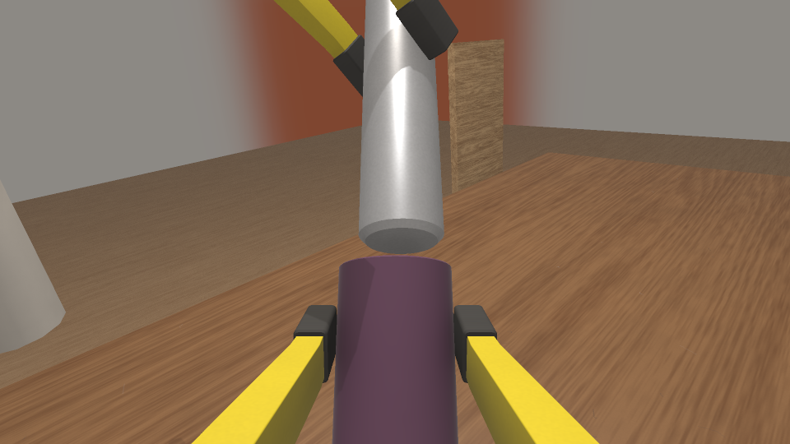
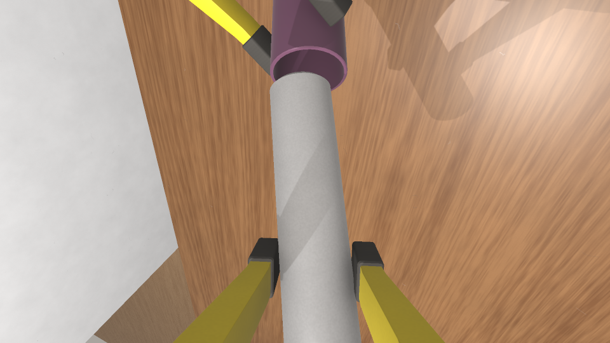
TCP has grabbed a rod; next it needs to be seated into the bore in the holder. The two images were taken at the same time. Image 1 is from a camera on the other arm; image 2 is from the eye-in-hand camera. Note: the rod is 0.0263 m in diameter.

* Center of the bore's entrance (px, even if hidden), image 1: x=395, y=268
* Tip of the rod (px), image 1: x=401, y=241
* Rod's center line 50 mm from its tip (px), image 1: x=399, y=108
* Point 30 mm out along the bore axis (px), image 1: x=395, y=178
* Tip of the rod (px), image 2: x=299, y=86
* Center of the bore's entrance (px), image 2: x=308, y=74
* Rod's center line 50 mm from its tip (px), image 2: x=309, y=198
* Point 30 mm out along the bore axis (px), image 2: x=309, y=133
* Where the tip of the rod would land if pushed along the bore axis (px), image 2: x=299, y=72
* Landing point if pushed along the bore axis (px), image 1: x=401, y=265
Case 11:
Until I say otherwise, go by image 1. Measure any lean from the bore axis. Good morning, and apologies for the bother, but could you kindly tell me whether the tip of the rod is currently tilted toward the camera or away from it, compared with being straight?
Toward
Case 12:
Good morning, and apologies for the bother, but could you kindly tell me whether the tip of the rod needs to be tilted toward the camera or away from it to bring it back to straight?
Away
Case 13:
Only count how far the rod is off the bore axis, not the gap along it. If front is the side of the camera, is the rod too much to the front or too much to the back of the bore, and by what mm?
Too much to the front, 3.5 mm.
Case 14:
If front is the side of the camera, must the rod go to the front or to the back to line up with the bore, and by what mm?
To the back, 3.5 mm.
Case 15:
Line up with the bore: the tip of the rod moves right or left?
Left
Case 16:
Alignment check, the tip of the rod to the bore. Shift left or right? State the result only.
Left
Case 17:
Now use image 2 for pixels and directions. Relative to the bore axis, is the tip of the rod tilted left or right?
Left
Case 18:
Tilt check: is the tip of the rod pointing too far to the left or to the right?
left
